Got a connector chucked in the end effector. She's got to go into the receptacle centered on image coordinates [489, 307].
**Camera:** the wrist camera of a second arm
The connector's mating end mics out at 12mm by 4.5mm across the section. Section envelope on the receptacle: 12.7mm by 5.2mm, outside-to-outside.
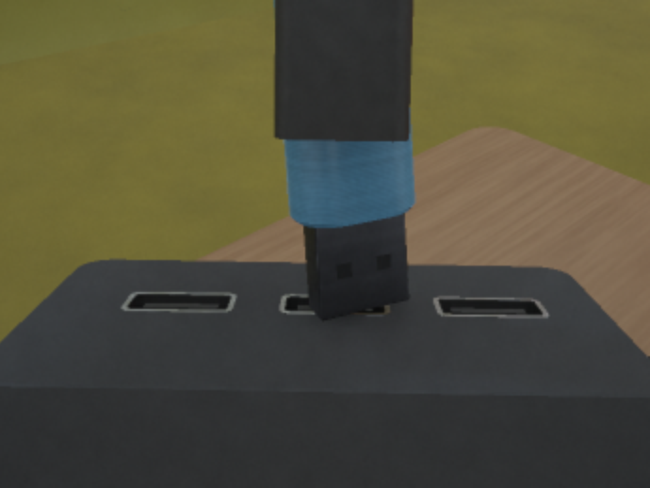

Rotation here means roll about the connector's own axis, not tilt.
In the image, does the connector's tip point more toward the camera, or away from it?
away

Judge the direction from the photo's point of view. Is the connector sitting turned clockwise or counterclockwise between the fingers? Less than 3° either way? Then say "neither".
counterclockwise
